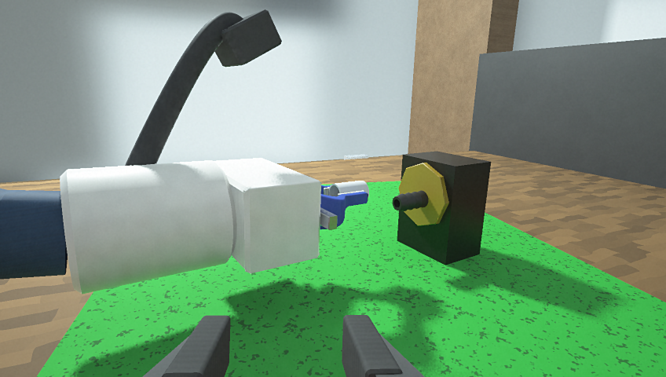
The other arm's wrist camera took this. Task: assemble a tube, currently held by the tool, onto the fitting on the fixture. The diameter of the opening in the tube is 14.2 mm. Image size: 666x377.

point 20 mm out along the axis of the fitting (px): [376, 207]
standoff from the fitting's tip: 23.5 mm
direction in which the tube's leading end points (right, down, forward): [0.83, -0.10, 0.54]
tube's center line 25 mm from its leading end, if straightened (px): [334, 195]
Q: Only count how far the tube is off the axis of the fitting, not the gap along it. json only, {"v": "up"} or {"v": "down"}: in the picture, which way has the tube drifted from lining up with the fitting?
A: {"v": "up"}
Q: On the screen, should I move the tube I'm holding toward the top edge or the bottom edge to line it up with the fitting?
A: bottom
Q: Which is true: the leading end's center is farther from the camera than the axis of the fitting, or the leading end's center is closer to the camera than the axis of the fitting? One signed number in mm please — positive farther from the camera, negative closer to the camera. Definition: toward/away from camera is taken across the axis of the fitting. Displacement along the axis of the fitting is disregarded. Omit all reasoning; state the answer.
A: 8.7
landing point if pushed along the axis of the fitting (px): [386, 187]
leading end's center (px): [362, 191]
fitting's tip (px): [396, 203]
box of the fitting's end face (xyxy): [392, 196, 401, 210]
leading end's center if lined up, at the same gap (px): [372, 208]
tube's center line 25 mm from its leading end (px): [335, 194]
